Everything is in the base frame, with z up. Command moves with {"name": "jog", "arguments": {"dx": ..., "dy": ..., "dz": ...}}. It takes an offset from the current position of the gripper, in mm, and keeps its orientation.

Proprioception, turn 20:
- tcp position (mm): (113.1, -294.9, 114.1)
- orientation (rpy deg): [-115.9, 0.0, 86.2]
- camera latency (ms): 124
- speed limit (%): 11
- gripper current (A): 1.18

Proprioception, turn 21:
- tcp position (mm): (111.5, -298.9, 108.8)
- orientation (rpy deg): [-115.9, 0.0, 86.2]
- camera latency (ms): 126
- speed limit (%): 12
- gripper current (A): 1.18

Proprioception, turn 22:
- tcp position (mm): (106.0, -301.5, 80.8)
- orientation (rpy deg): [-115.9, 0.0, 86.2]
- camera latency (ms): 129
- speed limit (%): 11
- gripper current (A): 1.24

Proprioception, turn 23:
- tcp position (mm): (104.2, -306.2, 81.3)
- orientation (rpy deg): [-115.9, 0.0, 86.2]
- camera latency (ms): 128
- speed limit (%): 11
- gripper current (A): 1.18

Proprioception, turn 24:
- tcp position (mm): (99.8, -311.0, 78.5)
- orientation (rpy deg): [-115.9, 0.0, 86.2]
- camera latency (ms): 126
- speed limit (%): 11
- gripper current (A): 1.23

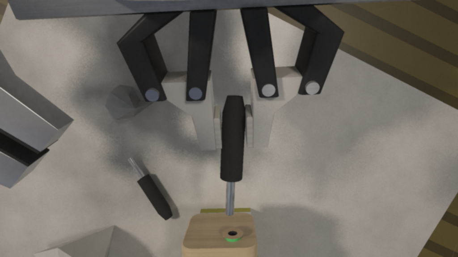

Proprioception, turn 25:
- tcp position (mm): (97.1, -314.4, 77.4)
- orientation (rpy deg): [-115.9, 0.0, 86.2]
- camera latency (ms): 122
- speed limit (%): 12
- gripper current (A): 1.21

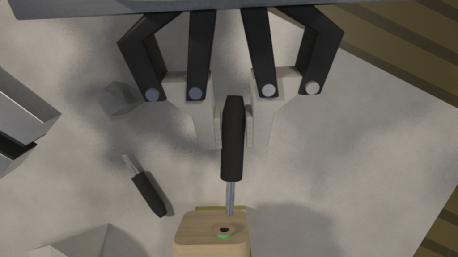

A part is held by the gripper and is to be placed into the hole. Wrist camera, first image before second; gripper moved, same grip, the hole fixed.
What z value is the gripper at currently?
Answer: 77.4
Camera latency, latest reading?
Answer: 122 ms
